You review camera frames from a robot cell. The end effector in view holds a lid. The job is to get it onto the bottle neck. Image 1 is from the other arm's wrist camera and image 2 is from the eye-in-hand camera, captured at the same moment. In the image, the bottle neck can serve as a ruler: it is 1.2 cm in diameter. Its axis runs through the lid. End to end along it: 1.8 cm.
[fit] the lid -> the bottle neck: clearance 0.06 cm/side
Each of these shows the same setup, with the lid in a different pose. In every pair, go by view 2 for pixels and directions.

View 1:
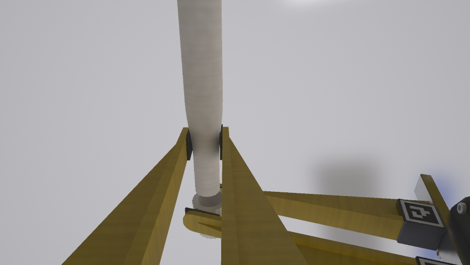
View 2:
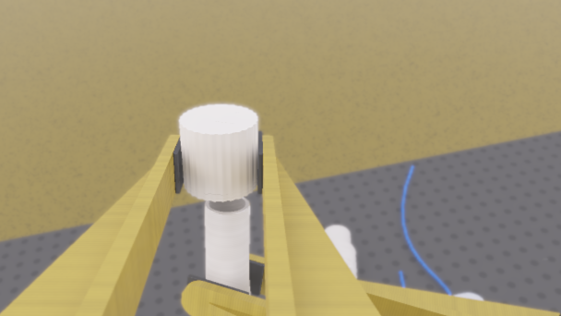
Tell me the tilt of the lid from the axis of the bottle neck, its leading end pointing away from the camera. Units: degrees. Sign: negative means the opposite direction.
5
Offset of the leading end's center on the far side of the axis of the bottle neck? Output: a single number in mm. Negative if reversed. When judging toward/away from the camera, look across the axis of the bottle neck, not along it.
-1
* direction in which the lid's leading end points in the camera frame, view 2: [0.00, 0.89, 0.46]
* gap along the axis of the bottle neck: 6 mm

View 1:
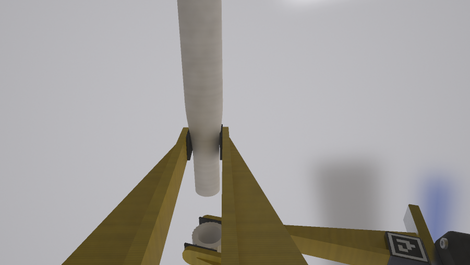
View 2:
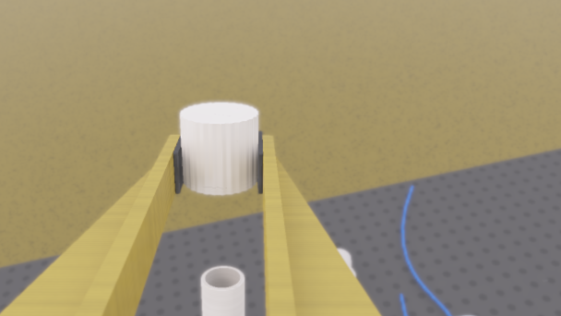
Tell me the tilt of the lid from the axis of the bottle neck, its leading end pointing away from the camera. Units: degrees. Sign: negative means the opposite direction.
0
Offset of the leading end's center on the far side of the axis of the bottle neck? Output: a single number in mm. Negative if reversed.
0
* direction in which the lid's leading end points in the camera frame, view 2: [-0.01, 0.93, 0.37]
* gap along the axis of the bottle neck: 30 mm

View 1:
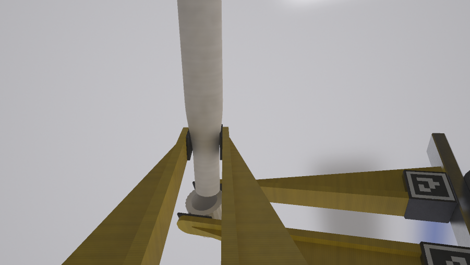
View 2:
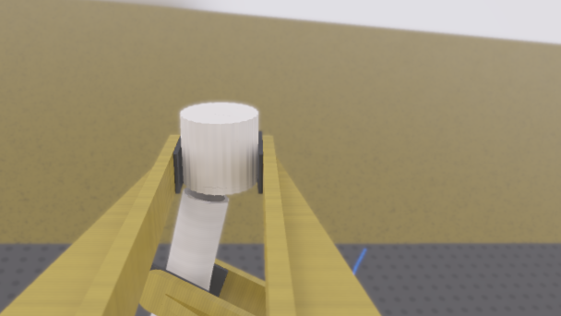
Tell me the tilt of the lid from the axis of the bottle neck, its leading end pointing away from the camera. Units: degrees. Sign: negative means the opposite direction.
7
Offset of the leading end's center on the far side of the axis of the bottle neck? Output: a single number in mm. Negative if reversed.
1
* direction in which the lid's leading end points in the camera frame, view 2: [-0.01, 0.93, 0.37]
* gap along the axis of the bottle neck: 4 mm
